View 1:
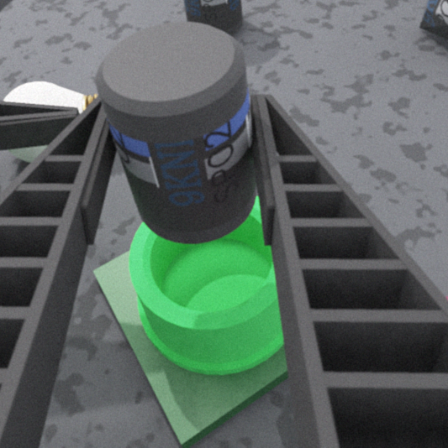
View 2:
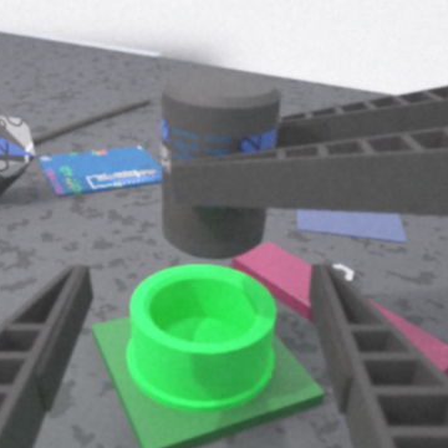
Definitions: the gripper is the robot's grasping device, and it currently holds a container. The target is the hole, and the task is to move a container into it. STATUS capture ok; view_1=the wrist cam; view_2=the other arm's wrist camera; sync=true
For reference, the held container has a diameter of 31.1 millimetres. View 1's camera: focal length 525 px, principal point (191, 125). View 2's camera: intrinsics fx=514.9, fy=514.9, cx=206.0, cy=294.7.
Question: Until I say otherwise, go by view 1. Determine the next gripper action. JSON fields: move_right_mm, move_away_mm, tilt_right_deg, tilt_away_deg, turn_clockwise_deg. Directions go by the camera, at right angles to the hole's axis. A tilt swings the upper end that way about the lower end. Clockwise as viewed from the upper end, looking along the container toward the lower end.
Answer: {"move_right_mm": 0.4, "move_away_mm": 1.6, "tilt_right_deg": 0, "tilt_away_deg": 0, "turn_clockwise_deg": 0}
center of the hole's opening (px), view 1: (209, 250)
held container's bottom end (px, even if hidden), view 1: (197, 198)
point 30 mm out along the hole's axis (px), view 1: (196, 184)
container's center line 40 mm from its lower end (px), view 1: (171, 77)
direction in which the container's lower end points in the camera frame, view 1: [0.14, 0.73, 0.67]
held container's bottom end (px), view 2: (212, 236)
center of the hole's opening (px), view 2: (203, 303)
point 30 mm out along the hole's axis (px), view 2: (208, 224)
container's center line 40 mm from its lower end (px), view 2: (220, 102)
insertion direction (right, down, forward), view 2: [-0.05, 0.81, 0.58]
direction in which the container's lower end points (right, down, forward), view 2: [-0.05, 0.81, 0.58]
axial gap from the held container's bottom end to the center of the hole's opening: 0.0264 m
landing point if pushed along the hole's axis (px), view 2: (208, 304)
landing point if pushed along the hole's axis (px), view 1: (209, 254)
